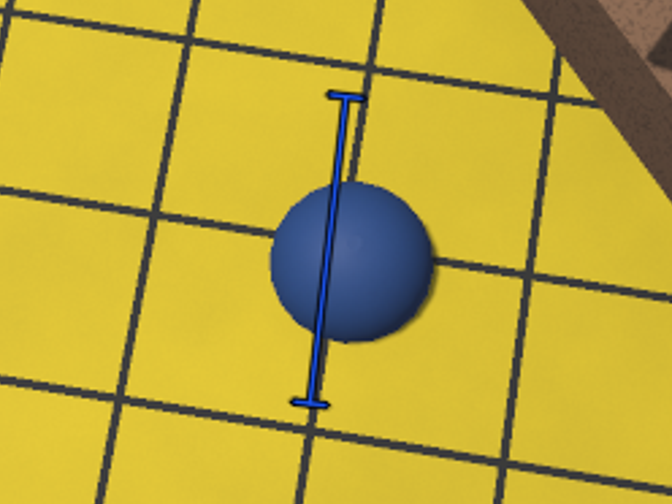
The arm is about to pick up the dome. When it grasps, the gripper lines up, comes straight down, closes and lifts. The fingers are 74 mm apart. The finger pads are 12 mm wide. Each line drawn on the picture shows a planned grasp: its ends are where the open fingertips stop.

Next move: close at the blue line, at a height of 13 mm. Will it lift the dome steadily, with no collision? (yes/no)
no
